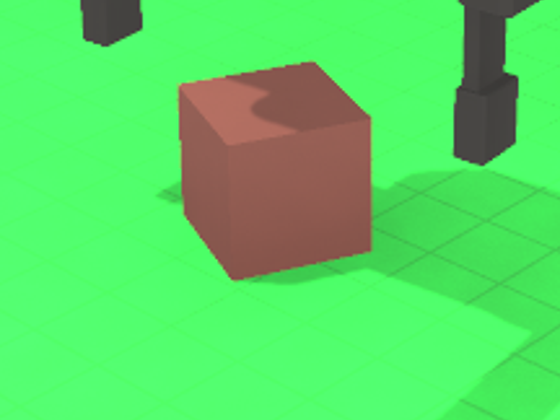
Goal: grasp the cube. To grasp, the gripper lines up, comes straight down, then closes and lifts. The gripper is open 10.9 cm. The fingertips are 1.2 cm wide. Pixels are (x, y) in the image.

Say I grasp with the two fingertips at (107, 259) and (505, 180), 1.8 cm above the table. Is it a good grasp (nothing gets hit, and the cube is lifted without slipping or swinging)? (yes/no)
no
